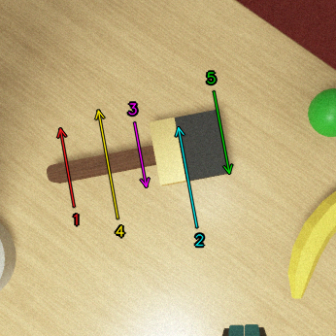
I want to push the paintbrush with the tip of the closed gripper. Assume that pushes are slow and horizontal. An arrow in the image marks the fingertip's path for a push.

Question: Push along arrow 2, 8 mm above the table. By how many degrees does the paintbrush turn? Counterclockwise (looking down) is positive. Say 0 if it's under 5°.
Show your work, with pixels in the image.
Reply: The push goes from [196, 227] to [178, 127].
In the image, it goes mostly up.
The center of mass is at [160, 154].
The push's line passes right of the center of mass.
Pushing up, right of the center of mass, turns it counterclockwise.
Answer: 29
